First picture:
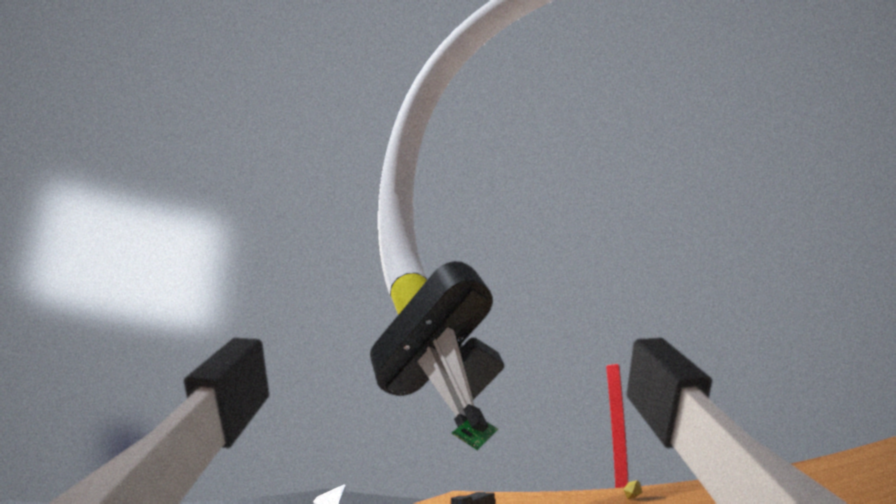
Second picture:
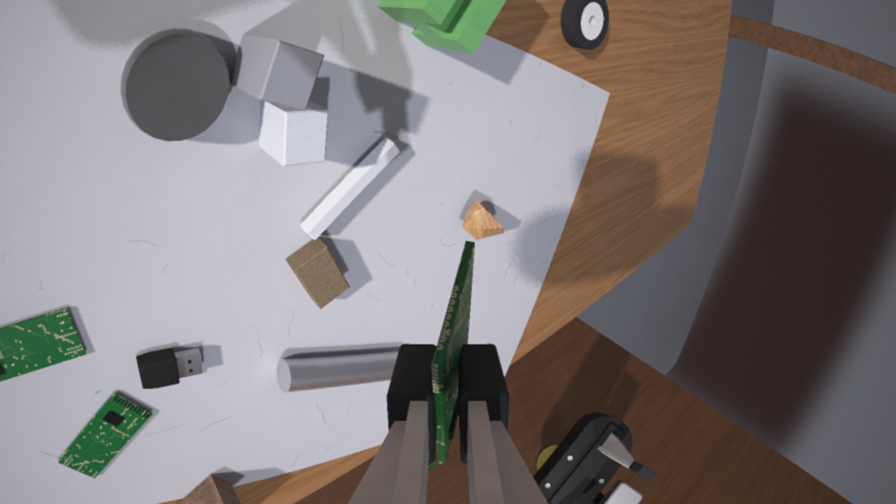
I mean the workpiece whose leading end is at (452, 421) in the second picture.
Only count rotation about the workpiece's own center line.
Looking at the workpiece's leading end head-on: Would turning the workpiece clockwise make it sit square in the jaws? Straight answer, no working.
Yes
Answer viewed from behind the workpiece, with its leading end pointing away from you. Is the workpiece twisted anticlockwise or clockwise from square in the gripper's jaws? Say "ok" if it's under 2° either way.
Clockwise
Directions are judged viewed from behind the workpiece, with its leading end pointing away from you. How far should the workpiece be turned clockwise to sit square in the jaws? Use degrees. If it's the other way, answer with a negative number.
-13
